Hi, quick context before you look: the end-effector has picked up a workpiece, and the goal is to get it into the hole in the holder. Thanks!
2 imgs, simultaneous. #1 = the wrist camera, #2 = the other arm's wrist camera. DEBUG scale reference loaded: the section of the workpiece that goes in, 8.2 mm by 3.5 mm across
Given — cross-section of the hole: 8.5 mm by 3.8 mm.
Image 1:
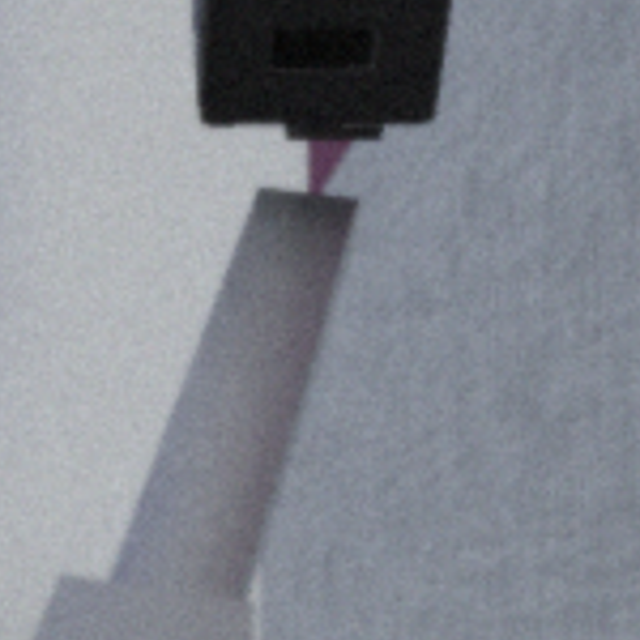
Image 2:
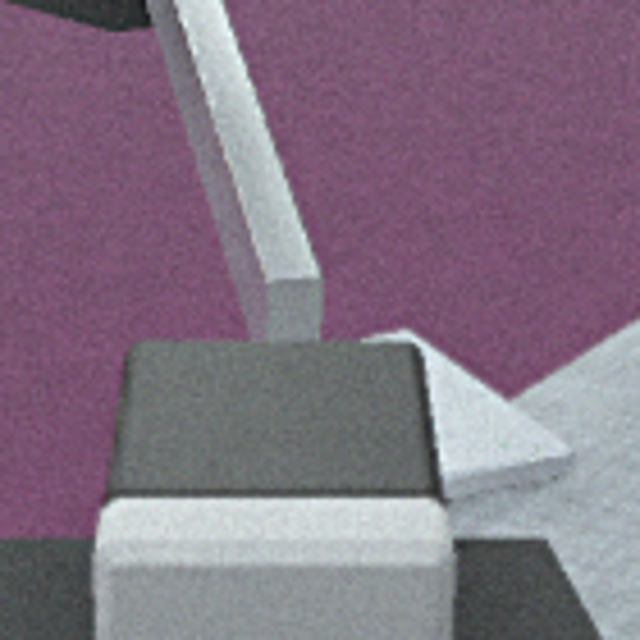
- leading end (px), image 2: [293, 333]
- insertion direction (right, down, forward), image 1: [0.00, -0.79, 0.61]
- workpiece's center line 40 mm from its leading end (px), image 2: [189, 23]
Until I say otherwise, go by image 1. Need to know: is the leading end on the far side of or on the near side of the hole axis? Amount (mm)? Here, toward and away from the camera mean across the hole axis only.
far side, 1 mm
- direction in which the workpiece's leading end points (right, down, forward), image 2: [0.19, 0.65, -0.74]
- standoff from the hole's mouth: 20 mm
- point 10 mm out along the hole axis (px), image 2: [274, 435]
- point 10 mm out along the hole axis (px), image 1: [332, 123]
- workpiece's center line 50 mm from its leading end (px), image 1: [178, 593]
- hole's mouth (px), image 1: [323, 49]
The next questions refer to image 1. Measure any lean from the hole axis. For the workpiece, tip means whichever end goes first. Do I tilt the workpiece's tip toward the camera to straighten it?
Yes.
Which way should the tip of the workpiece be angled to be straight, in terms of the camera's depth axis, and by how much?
Toward the camera, 13°
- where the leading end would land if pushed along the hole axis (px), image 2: [296, 469]
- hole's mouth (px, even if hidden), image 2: [274, 511]
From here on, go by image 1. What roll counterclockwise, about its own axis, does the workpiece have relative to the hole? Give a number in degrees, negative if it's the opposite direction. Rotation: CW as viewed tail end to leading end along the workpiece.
0
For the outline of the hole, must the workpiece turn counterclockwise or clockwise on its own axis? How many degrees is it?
0°
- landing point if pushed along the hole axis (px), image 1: [291, 62]
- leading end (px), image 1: [307, 212]
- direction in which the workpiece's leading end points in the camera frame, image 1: [0.23, -0.64, 0.73]
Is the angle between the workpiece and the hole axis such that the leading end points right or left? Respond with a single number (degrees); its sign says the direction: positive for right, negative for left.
12
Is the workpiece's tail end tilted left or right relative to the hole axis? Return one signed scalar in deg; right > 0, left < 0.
-12
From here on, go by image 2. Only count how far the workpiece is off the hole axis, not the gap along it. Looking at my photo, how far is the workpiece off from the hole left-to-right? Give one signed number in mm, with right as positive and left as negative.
+1 mm
